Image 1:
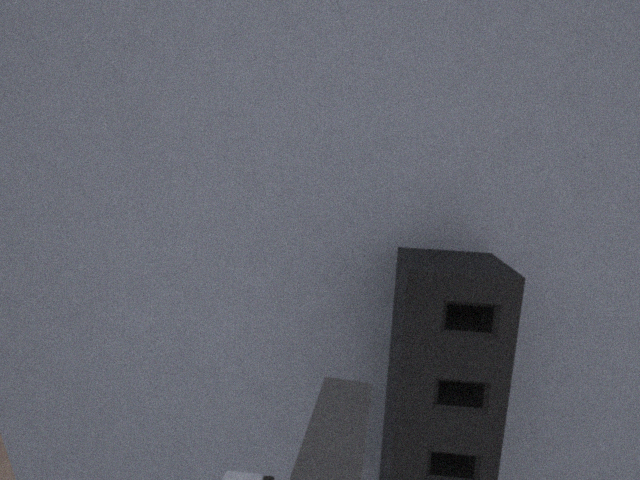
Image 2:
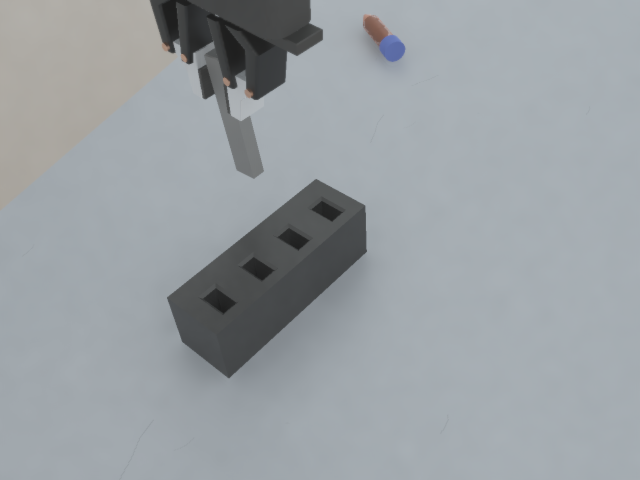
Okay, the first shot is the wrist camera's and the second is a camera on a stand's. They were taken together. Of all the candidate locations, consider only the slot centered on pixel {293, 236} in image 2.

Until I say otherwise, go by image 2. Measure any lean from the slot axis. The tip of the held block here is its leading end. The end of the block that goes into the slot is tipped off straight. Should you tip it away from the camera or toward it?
away
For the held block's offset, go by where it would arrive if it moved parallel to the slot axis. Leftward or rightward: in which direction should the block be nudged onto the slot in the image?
Rightward
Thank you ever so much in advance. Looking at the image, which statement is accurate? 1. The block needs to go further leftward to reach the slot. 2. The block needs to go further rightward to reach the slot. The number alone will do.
2
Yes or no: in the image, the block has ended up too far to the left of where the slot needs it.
Yes
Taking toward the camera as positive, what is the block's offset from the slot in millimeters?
-37 mm
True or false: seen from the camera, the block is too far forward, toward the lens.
False
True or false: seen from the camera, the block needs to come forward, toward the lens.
True
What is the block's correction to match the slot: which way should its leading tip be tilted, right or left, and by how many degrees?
Left, 4 degrees
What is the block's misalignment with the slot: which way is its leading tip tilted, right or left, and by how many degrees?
Right, 4 degrees
